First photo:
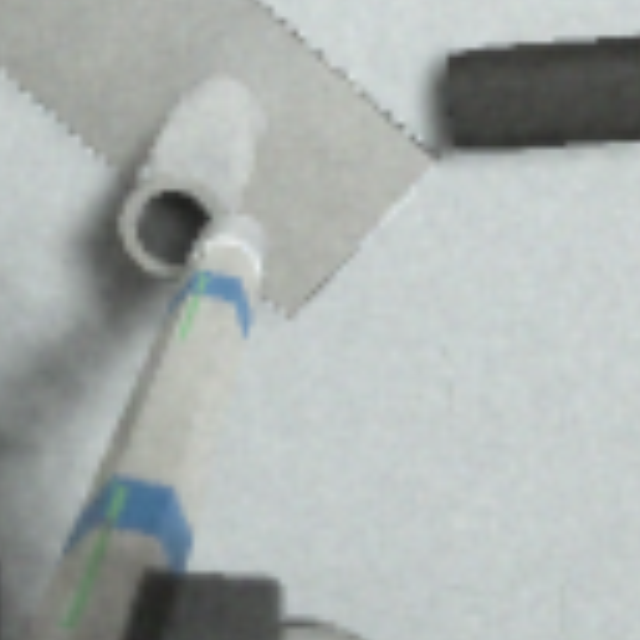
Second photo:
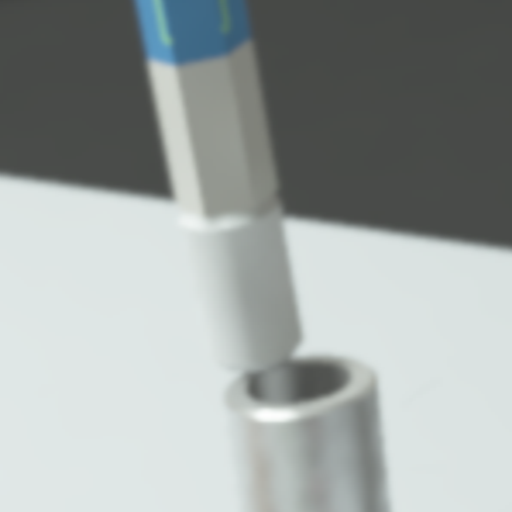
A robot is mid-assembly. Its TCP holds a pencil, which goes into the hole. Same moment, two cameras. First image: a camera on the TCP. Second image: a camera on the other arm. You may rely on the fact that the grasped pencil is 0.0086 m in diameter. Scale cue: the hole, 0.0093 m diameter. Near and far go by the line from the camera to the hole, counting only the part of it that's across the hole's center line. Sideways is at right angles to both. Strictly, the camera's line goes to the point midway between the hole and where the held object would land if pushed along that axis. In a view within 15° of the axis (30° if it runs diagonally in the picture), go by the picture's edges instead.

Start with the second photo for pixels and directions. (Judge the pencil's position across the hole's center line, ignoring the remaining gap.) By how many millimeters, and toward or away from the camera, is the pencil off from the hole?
6.8 mm away from the camera.
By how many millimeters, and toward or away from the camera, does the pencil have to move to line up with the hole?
6.8 mm toward the camera.
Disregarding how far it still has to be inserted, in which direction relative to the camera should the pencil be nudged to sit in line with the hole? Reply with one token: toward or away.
toward
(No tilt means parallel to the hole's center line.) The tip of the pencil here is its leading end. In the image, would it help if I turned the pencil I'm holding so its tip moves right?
No
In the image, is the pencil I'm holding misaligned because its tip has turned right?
Yes
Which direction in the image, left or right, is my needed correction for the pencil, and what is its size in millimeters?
Right, 3.3 mm
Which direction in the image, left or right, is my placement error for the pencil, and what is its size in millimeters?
Left, 3.3 mm
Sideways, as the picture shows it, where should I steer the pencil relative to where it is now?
Further right
